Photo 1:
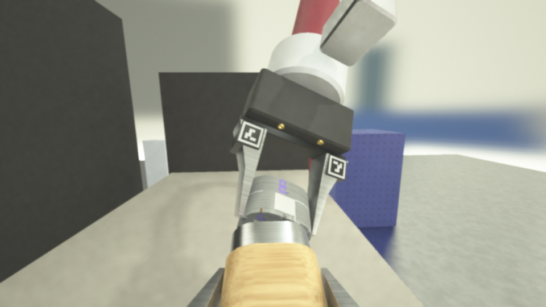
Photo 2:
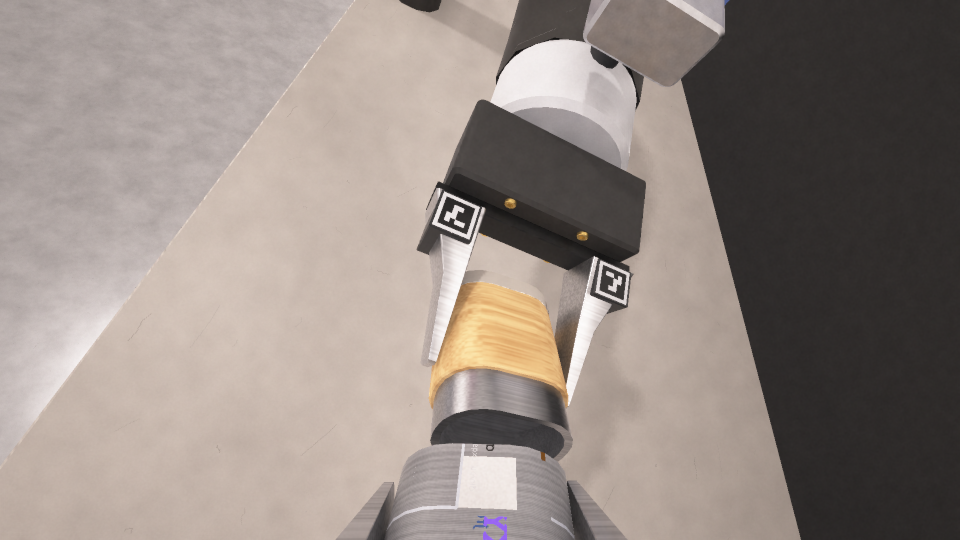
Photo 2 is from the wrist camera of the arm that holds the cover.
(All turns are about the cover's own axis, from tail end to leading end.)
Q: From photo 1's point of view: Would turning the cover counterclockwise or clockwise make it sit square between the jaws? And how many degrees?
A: 3° counterclockwise
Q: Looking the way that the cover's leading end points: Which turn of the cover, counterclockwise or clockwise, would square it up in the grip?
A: Clockwise
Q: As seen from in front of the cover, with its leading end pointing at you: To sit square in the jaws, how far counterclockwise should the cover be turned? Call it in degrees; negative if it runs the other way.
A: 3
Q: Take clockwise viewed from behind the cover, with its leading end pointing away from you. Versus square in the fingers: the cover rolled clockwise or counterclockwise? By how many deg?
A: 3° counterclockwise
